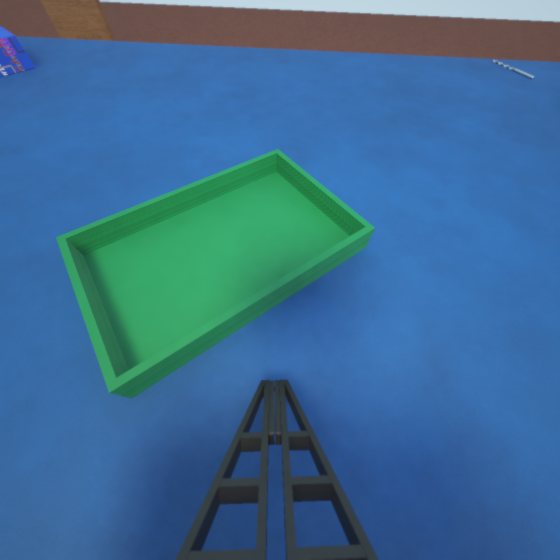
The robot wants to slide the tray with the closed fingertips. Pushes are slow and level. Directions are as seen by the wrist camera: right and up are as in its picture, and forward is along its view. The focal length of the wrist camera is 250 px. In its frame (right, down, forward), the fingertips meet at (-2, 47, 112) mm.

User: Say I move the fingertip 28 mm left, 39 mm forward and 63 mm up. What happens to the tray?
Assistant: It slides along with almost no turn.

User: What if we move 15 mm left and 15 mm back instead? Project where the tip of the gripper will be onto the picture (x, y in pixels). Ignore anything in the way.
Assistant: (234, 401)

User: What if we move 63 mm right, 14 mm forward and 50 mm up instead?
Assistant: (399, 274)

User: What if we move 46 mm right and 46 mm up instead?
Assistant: (376, 282)

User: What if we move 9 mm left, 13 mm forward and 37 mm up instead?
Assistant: (257, 299)

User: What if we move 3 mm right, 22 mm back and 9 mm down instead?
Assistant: (282, 435)
